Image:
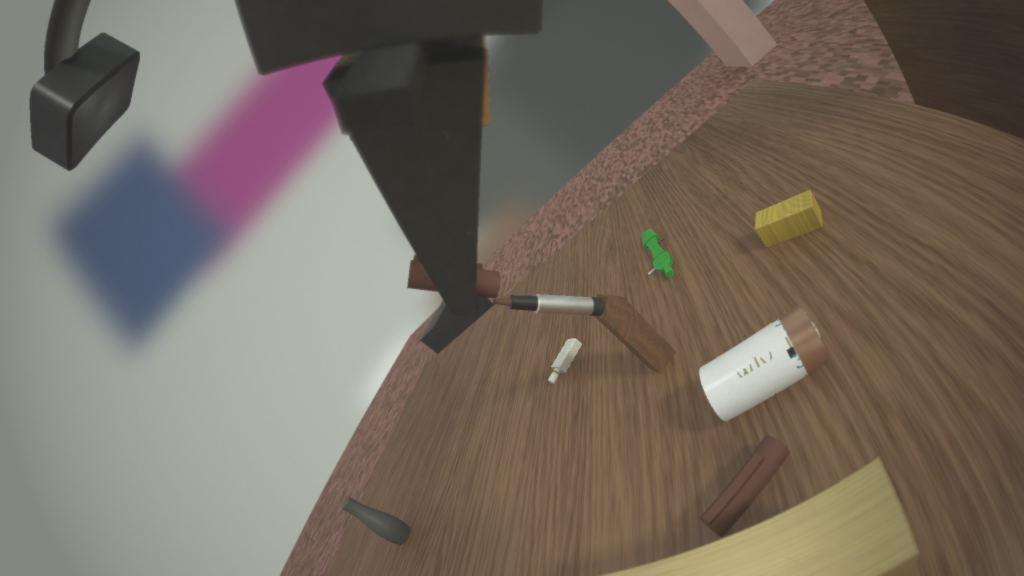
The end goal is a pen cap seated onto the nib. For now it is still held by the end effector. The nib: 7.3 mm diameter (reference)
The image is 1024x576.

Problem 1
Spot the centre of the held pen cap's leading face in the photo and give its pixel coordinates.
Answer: (496, 285)

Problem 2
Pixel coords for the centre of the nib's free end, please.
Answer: (493, 301)

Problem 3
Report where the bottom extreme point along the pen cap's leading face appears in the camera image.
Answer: (495, 298)

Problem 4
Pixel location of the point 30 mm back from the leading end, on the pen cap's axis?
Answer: (428, 276)

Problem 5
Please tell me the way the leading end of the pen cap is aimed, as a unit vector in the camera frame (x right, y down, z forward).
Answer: [0.96, 0.12, 0.27]

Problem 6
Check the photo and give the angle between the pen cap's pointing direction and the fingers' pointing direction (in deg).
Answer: 73°

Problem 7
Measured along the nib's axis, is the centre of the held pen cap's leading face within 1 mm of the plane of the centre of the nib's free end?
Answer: Yes

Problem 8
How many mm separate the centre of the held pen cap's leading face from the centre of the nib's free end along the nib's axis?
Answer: 0 mm

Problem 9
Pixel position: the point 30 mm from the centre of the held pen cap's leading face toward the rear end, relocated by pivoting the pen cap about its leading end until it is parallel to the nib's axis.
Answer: (428, 280)

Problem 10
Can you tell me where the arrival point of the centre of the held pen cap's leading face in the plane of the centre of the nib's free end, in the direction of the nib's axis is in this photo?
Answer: (498, 285)

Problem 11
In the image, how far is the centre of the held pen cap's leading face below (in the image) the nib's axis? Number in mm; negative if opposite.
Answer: -7

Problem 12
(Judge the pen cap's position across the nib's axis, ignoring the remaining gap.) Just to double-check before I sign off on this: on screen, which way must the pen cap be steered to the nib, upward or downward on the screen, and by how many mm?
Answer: Downward, 7 mm

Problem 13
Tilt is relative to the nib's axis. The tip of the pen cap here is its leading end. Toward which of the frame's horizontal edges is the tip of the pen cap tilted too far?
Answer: Toward the bottom edge

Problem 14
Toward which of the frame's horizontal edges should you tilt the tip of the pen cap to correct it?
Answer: Toward the top edge

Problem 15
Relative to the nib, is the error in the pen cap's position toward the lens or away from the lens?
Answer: Toward the lens

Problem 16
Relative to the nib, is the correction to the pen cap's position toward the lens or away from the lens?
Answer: Away from the lens
